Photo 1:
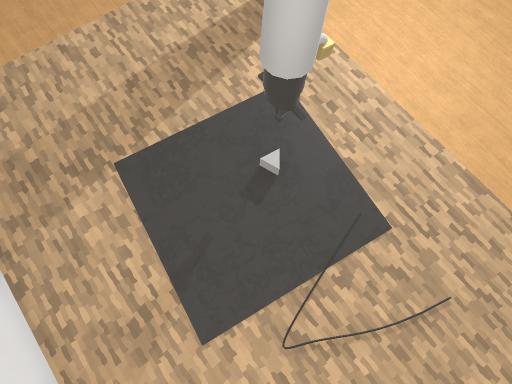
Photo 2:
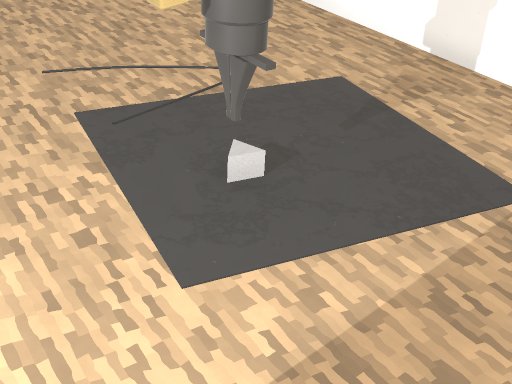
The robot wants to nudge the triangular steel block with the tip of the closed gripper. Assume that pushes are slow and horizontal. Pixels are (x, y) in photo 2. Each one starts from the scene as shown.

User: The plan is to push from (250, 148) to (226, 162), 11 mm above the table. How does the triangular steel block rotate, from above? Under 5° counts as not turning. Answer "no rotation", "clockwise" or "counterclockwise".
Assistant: counterclockwise

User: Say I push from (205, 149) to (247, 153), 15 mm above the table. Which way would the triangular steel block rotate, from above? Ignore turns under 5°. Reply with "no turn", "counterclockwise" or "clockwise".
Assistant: clockwise

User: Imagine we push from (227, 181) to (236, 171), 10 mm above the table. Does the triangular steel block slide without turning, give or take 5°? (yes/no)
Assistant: no

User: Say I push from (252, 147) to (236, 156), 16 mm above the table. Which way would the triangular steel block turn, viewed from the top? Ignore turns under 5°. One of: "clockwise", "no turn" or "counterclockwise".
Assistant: counterclockwise

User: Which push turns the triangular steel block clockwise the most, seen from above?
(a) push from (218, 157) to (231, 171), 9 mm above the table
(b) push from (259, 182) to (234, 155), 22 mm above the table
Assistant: (b)

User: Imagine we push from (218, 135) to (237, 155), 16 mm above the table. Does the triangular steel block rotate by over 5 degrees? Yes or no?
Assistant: No
